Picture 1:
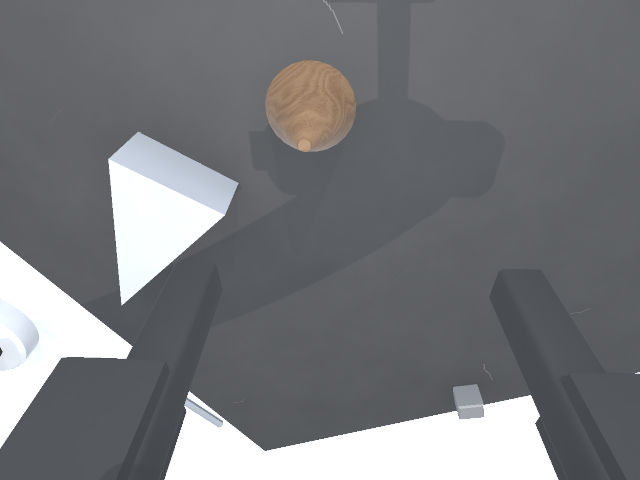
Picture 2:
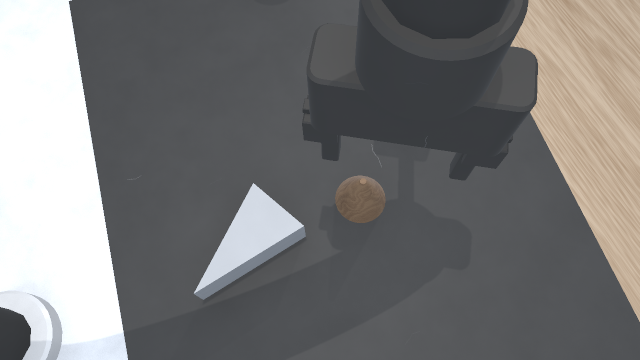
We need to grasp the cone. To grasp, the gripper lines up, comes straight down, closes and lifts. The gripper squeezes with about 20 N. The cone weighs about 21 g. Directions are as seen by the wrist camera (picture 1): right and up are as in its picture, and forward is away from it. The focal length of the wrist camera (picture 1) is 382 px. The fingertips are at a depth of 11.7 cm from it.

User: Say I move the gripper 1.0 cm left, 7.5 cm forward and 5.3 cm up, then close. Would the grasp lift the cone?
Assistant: No.
